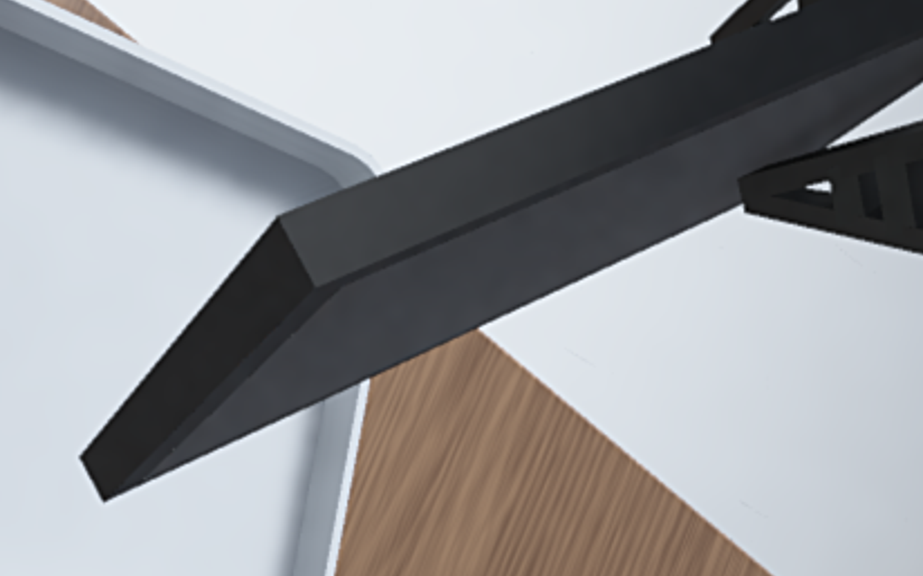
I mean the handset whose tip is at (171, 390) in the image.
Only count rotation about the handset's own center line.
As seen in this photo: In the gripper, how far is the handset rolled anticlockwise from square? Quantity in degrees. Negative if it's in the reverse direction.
20
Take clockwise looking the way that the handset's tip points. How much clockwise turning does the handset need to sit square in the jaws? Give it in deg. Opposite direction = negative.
-20
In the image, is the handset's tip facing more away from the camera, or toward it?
Toward
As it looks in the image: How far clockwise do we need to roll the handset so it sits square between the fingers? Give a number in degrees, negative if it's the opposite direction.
20
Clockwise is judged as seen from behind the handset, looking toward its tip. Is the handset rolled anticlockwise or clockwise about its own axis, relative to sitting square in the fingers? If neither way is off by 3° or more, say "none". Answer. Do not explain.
Clockwise
